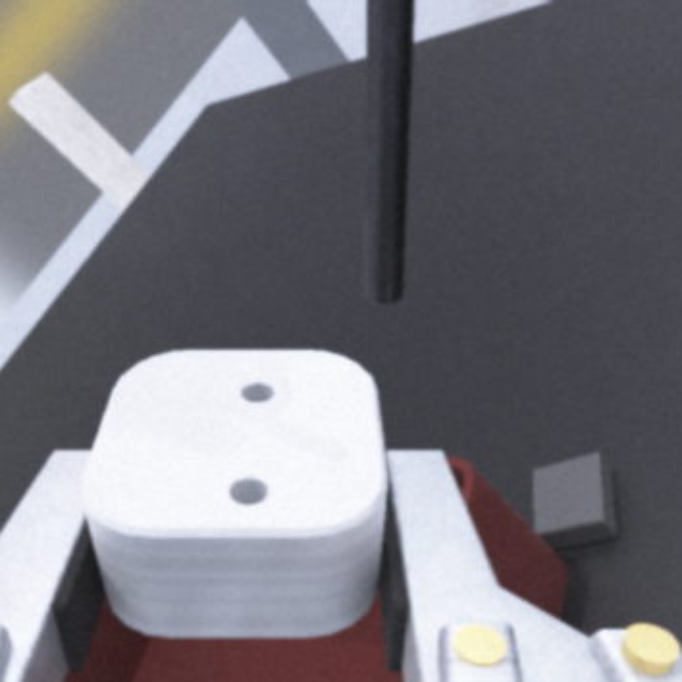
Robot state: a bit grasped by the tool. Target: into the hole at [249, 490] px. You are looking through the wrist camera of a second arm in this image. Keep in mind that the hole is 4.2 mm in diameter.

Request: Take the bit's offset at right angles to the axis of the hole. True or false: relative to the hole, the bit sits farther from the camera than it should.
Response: True

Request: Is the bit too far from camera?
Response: Yes

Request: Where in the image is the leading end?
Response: [383, 297]

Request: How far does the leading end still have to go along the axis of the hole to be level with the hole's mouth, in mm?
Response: 21 mm

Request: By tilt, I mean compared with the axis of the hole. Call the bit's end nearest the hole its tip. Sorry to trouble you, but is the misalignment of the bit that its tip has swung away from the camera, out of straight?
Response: Yes

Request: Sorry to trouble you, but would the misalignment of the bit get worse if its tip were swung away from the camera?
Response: Yes

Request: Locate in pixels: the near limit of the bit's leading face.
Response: [385, 307]

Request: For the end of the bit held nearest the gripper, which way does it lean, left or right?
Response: left

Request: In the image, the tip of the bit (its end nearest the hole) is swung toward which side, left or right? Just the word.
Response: right

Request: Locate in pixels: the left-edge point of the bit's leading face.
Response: [365, 297]

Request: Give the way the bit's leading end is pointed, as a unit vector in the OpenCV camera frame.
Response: [0.05, 0.72, 0.69]

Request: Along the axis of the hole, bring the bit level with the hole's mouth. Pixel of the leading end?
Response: [370, 482]

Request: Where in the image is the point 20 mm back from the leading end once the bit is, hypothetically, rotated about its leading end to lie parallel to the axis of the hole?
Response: [402, 37]

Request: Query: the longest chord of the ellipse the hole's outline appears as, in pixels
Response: 40 px

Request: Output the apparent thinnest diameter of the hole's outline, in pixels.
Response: 27 px
